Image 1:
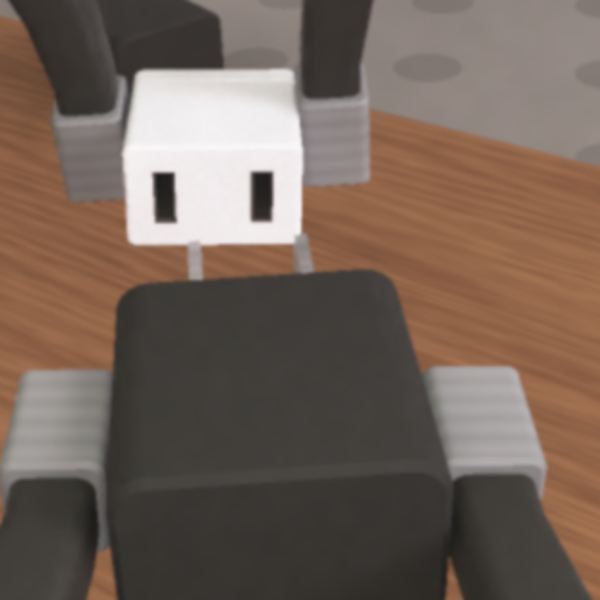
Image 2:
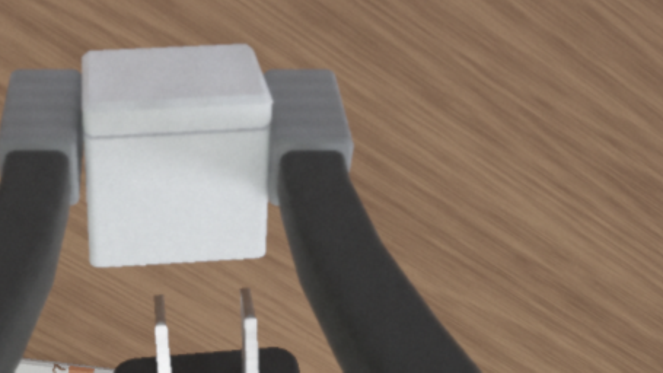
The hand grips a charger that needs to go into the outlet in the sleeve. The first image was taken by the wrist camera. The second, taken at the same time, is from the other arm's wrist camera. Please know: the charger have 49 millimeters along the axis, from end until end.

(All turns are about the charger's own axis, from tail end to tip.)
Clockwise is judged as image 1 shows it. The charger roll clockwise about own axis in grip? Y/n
no
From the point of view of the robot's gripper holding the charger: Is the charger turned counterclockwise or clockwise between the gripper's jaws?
counterclockwise
